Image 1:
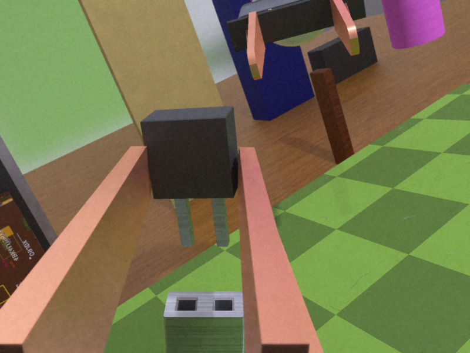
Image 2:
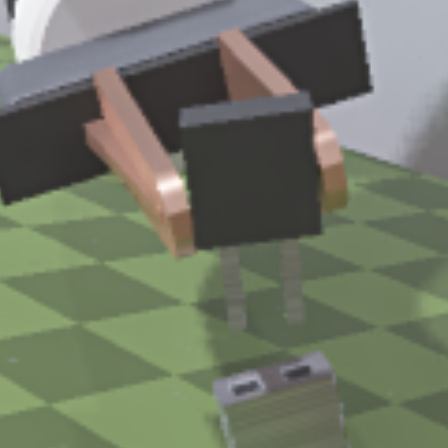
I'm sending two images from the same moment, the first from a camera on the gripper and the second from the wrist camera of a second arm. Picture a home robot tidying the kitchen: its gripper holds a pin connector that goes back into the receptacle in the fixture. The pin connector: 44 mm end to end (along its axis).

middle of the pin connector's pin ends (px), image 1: (205, 243)
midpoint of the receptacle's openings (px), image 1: (205, 303)
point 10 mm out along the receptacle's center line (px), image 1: (204, 277)
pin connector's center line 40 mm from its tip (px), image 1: (189, 126)
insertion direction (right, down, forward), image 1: [-0.01, 0.93, 0.37]
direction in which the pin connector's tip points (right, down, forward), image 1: [0.09, 0.92, 0.37]
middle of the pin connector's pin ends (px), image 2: (266, 323)
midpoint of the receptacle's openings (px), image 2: (272, 377)
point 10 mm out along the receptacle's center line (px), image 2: (263, 336)
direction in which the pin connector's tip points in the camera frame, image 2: [0.15, 0.85, 0.51]
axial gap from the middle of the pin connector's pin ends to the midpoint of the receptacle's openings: 16.9 mm
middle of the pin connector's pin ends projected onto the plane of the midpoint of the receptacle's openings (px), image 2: (281, 394)
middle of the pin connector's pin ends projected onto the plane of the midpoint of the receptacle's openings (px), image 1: (206, 286)
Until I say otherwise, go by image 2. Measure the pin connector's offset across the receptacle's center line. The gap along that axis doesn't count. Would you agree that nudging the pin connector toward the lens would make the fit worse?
Yes
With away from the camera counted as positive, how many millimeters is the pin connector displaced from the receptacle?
-9.1 mm
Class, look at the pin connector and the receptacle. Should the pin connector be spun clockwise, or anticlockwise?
anticlockwise
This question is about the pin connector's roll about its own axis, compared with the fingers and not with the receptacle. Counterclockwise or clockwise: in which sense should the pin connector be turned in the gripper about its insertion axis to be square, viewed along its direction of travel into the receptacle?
Counterclockwise
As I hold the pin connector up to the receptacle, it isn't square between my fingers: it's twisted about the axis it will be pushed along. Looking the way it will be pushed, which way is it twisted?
Clockwise
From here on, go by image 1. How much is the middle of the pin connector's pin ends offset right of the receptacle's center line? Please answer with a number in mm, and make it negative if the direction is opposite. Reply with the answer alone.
+0.6
